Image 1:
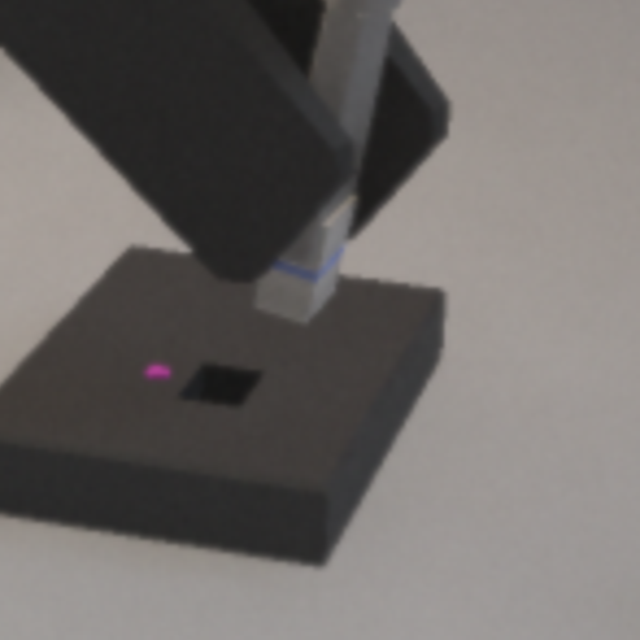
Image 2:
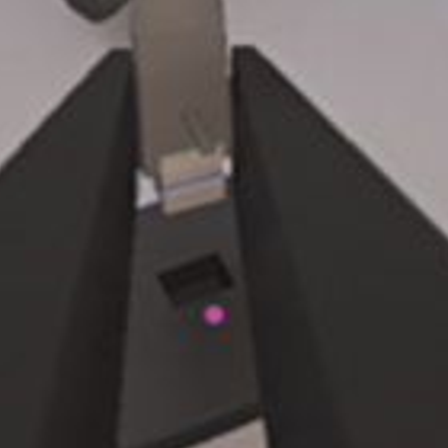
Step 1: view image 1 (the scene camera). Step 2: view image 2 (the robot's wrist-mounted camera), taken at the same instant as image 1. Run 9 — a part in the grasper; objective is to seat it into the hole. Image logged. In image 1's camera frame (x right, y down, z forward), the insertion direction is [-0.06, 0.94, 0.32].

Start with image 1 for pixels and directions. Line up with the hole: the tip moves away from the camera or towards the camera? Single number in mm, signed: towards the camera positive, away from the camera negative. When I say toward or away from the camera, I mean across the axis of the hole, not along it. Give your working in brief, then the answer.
Image 1: tip at [294, 300], hole at [221, 384]
Image 2: tip at [188, 193], hole at [195, 280]
Let g be the gap along the axis, d the offset away from image 1's camera, and s the offset to the right in image 1
s ≈ 5.7 mm
In image 1 it looks 7.3 mm out along the axis: 0.92 g + 0.39 d = 7.3
In image 2 it looks -0.5 mm across the axis (right is positive): -0.81 d - 0.59 s = -0.5
Solving: g = 9.4 mm, d = -3.5 mm
Answer: -3.5

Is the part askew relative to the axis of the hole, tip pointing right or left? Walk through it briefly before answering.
Tip at [294, 300]
20 mm back along its center line: [344, 80]
If it were straight, that would be at [308, 69]
The difference has a component of 36.1 px right
At about 12.41 px/mm, that's 36.1 / 12.41 = 2.9 mm
Its rear end leans asin(2.9 / 20) = 8° that way, so its tip points left
Answer: Left

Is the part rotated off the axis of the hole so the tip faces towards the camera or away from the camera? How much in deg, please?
Away, 4 degrees

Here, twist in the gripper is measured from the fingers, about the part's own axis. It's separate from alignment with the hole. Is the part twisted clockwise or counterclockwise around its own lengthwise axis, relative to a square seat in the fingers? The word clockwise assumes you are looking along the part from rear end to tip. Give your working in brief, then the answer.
Across its tip, its midline runs from [268, 292] to [320, 309]
Square in the fingers, that would run from [272, 289] to [316, 312]
So it's rolled about 18° counterclockwise
Answer: Counterclockwise
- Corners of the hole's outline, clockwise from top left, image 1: [202, 362], [266, 371], [240, 408], [175, 398]
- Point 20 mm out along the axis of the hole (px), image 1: [233, 162]
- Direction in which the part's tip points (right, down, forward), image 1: [-0.21, 0.90, 0.39]
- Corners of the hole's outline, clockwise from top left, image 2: [155, 274], [217, 250], [236, 285], [173, 310]
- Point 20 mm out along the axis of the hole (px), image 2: [193, 187]
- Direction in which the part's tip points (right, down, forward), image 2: [0.04, 0.75, 0.66]
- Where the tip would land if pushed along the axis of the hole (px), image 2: [190, 235]
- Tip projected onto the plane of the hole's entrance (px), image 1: [287, 404]
